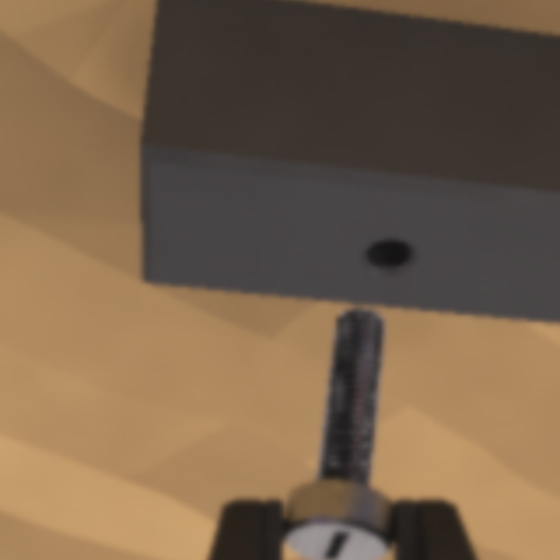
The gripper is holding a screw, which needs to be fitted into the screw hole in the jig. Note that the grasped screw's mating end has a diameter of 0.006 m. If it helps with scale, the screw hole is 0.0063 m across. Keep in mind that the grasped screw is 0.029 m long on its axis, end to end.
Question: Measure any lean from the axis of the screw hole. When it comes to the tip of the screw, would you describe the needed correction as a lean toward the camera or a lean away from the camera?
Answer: Toward

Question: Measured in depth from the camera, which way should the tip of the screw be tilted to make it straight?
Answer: Toward the camera

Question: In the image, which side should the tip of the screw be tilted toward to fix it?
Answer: Left

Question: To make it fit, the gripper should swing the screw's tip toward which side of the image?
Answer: Left

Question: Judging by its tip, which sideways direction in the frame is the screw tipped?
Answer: Right

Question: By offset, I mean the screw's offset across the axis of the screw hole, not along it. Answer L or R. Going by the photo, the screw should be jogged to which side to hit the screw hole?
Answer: R

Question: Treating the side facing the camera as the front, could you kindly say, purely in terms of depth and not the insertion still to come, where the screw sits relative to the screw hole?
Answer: In front of it
